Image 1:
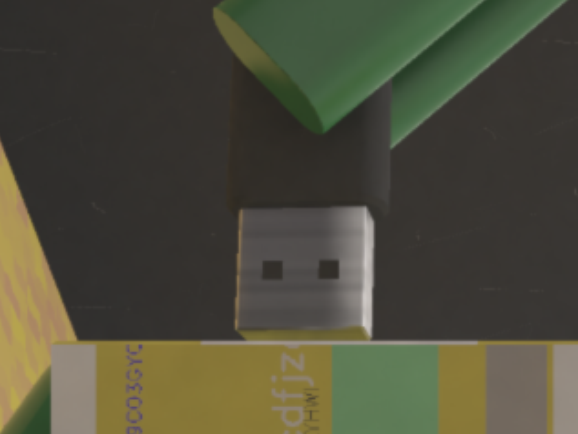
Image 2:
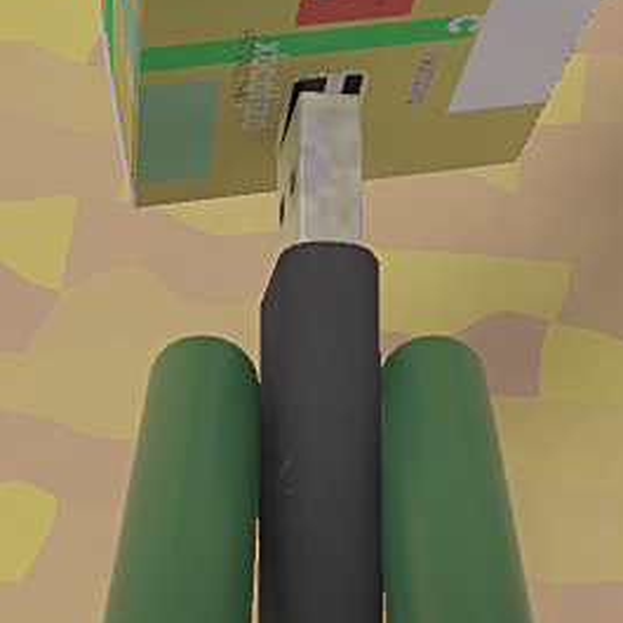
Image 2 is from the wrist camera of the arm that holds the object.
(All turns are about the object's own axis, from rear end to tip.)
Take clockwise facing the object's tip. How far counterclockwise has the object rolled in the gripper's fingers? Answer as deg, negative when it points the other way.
9
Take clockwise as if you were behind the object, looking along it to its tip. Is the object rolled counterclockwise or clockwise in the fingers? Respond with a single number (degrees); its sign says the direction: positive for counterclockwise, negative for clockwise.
-9
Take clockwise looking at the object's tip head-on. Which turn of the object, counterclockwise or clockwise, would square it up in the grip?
Clockwise
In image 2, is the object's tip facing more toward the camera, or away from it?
Away
